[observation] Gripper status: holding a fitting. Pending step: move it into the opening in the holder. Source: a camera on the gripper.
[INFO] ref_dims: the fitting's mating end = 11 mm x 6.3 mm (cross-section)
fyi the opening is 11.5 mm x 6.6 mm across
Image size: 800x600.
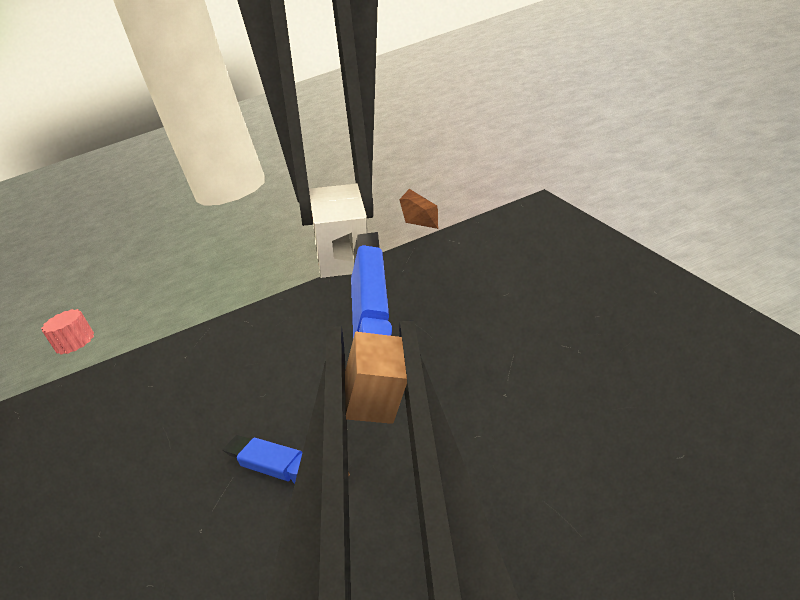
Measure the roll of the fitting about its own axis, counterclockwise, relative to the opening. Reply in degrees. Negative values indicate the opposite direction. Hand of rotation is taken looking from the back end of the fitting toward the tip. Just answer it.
-15
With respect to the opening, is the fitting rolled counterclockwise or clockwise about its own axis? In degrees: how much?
Clockwise, 15 degrees
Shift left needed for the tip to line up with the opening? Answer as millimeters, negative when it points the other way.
7
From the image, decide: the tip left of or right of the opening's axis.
Right
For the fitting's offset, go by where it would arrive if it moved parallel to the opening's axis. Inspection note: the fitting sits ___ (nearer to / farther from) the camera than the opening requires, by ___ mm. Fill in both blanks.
Nearer to, 1 mm
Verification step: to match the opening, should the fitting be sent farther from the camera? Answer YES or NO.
YES
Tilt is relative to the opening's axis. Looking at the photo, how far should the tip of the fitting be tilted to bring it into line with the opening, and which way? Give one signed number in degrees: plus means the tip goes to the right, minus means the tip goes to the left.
-6°
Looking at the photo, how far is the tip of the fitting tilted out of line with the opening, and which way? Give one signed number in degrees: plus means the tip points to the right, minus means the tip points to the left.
6°
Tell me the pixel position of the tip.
[364, 243]
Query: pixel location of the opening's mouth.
[343, 248]
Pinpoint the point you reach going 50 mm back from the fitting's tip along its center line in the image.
[372, 348]
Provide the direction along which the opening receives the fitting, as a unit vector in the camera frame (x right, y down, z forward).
[-0.18, -0.59, 0.79]
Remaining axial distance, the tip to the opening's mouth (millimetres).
2 mm
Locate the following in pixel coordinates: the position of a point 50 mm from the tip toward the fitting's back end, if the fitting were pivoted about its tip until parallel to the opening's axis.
[390, 343]
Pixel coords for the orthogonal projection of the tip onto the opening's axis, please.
[343, 252]
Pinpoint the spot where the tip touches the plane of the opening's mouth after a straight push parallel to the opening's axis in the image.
[364, 240]
